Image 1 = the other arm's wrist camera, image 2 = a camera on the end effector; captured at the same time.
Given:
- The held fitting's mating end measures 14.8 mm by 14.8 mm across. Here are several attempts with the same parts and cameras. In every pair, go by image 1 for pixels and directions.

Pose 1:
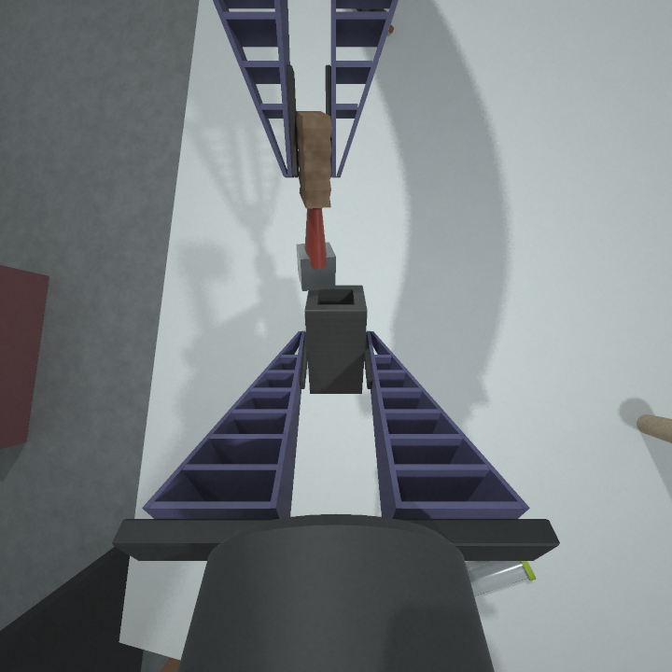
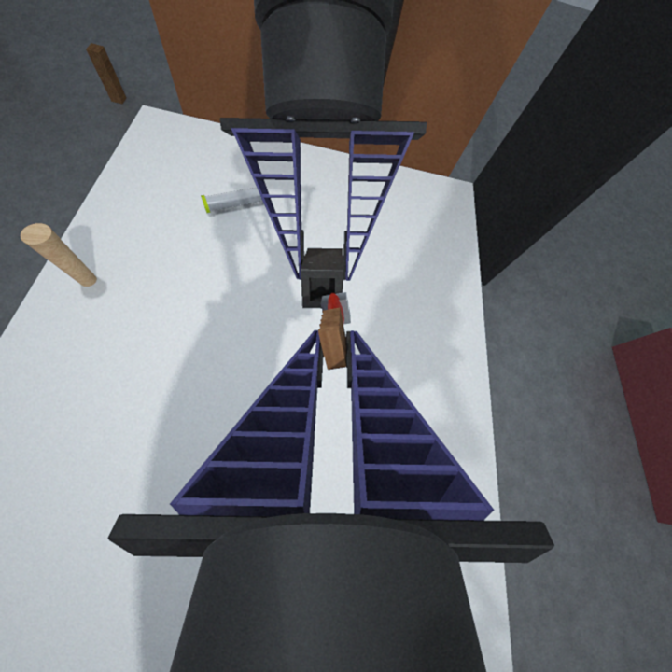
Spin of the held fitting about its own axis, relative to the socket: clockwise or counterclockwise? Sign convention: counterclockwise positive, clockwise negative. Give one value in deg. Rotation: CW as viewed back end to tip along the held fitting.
12
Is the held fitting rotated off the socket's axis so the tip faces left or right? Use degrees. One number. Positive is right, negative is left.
-1
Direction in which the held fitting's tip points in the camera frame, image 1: [-0.02, 0.76, 0.65]

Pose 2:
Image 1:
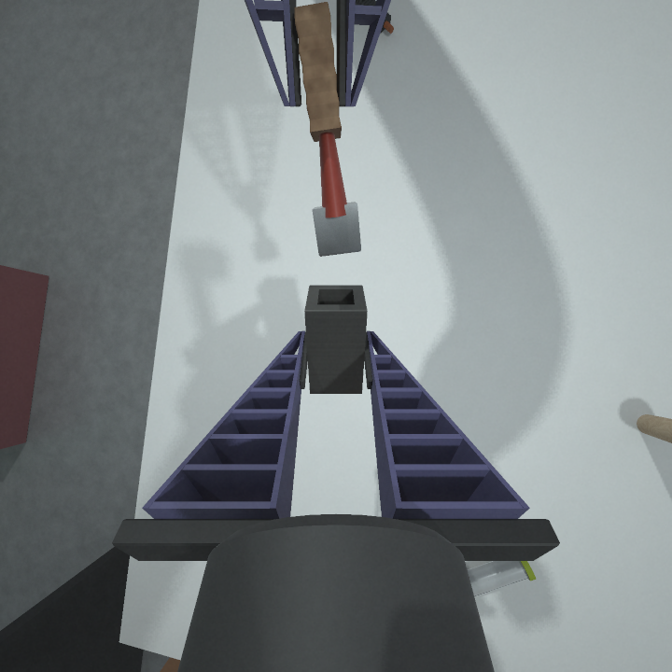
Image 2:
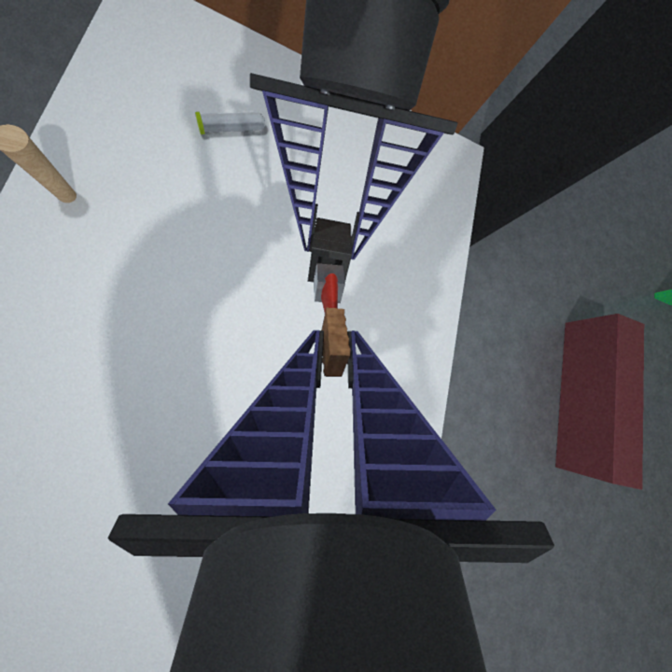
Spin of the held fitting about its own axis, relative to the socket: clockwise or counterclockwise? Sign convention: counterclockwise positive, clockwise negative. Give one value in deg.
1
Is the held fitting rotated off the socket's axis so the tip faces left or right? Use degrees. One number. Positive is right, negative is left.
7
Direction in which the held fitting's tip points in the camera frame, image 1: [0.12, 0.89, 0.44]

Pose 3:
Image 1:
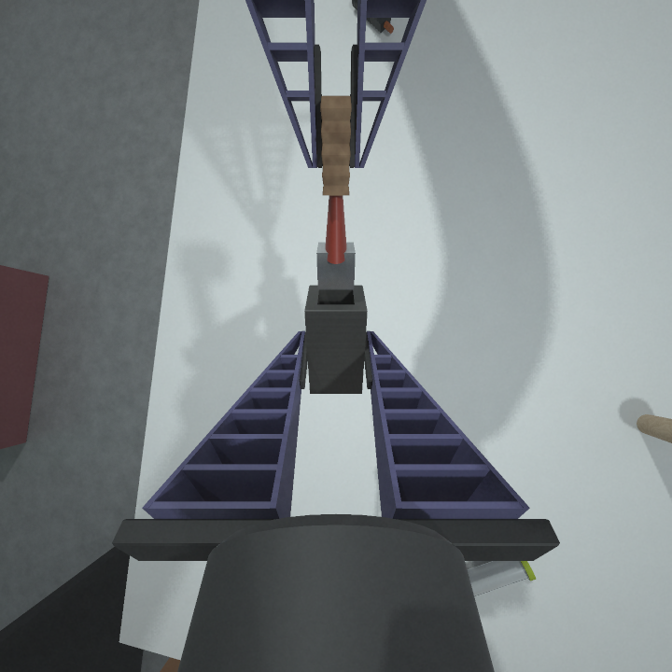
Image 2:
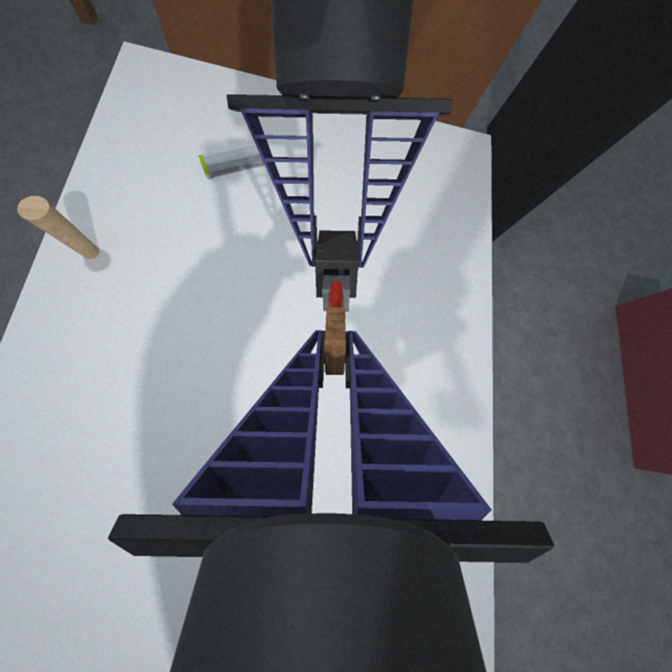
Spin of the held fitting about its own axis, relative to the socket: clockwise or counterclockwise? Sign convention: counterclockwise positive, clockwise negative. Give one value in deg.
0
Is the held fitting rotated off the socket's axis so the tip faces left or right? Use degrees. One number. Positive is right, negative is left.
0
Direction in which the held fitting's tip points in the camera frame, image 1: [0.00, 0.84, 0.55]

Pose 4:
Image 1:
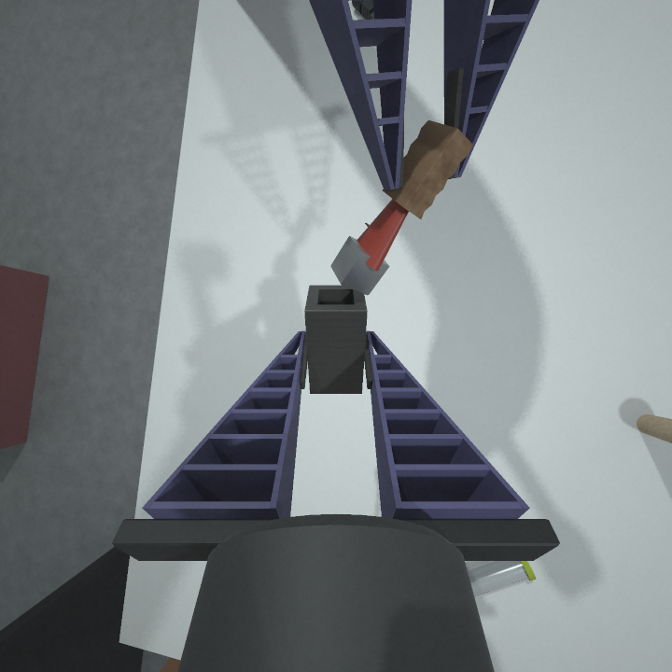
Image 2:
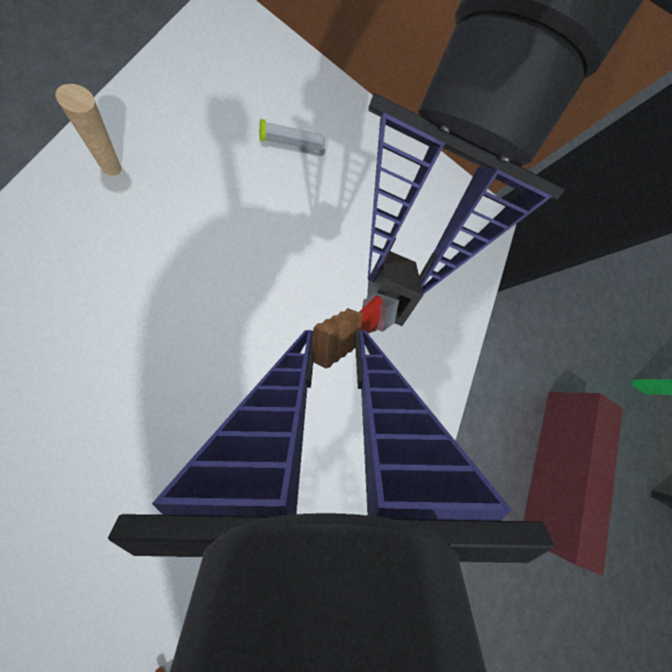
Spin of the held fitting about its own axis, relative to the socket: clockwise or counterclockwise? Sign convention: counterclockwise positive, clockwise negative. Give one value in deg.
20
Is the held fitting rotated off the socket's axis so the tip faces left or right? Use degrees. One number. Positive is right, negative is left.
-32
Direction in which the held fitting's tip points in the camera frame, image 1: [-0.52, 0.72, 0.46]
